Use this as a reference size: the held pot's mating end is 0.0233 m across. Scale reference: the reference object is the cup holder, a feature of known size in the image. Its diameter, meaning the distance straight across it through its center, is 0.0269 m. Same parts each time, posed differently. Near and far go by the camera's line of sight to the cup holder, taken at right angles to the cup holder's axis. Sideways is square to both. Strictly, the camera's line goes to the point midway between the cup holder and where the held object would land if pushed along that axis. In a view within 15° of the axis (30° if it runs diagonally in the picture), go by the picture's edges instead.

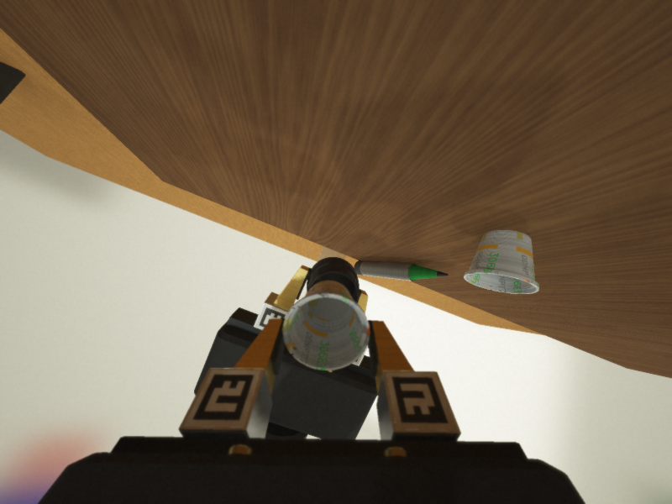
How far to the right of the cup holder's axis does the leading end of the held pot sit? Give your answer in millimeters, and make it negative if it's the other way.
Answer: -2

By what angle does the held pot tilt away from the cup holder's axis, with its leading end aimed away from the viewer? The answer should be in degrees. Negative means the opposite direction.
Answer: -0.5

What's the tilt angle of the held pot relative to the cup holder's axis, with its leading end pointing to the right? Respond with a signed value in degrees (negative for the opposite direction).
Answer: +1.7
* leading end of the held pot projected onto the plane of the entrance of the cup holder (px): (328, 292)
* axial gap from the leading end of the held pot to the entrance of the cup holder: 11 mm

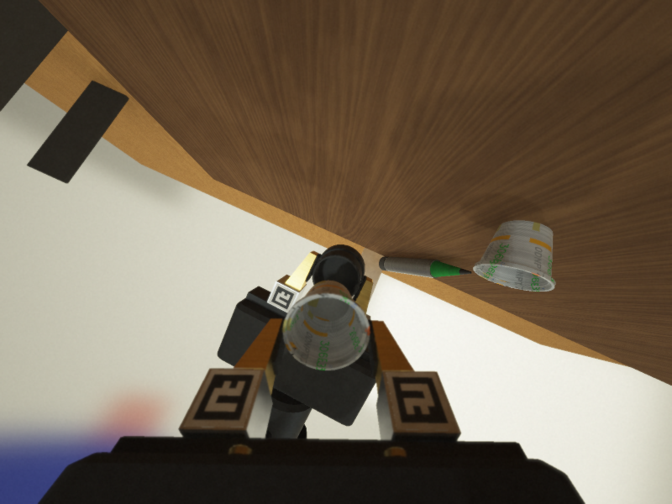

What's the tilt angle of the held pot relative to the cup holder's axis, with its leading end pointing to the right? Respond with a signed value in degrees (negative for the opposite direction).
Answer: -8.9
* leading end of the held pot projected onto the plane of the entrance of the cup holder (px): (335, 285)
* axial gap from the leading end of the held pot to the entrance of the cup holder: 22 mm
